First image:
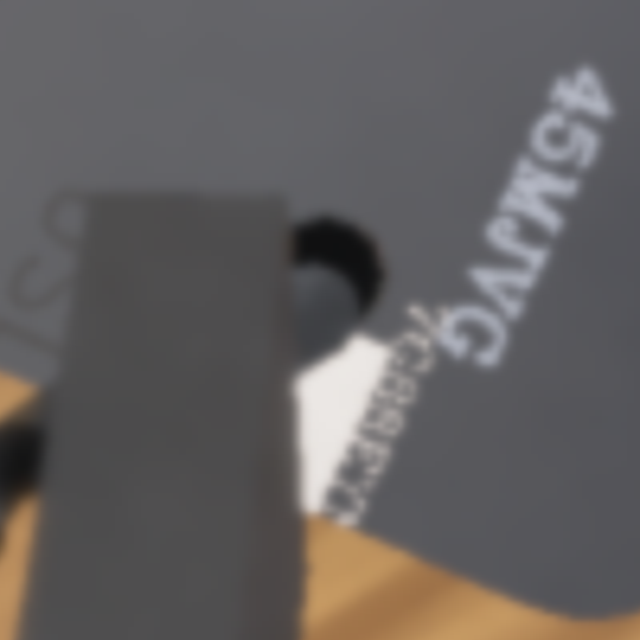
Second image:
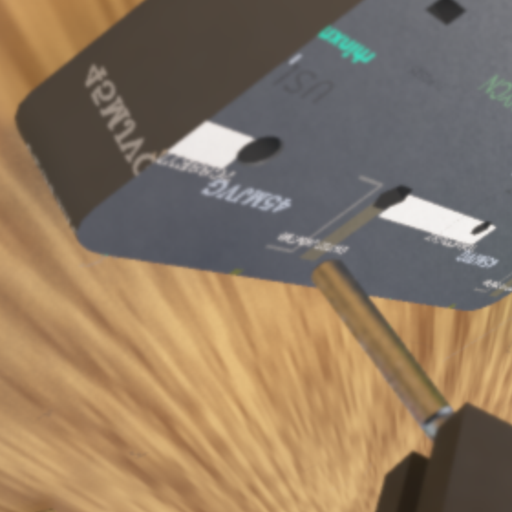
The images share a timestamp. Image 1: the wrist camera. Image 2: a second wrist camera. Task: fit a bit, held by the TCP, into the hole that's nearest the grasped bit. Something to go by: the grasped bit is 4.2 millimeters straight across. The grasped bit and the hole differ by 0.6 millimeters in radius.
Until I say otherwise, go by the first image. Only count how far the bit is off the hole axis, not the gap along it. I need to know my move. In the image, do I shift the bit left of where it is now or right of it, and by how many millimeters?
Left of it, 1 mm
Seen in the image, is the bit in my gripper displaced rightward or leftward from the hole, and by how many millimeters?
Rightward, 1 mm
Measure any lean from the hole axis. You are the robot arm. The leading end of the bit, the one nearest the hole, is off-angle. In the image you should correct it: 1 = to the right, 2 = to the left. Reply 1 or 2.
2
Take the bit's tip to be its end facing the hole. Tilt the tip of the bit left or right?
Left
